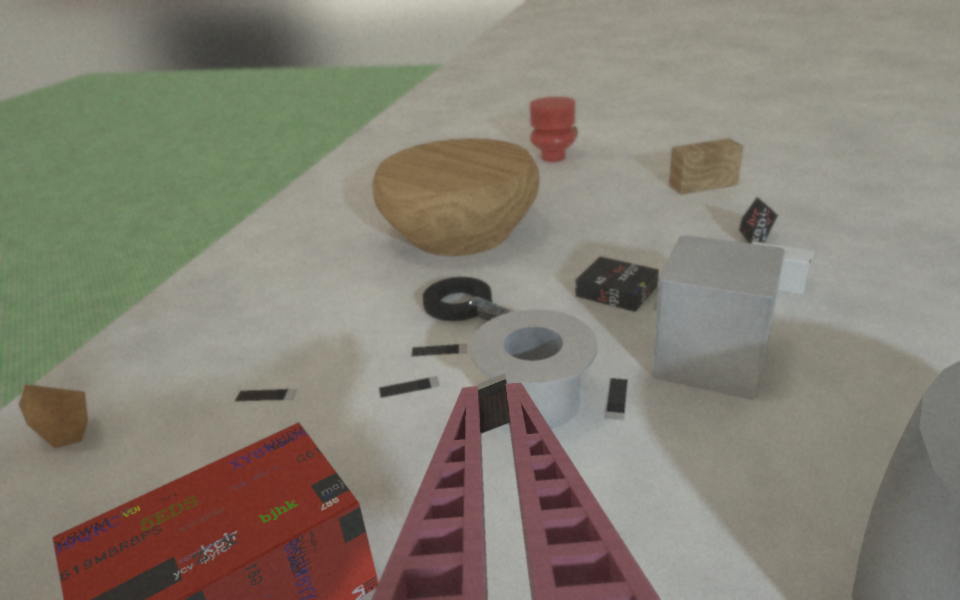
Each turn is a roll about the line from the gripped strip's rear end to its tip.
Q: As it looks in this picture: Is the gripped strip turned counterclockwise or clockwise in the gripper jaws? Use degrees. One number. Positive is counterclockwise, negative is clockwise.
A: +18
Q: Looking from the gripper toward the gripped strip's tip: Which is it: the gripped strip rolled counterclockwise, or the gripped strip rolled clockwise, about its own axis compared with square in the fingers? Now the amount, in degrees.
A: Counterclockwise, 18°
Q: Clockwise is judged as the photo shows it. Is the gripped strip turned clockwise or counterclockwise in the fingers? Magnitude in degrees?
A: Counterclockwise, 18°
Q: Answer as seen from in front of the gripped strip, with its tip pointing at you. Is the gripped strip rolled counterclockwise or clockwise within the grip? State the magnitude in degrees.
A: Clockwise, 18°
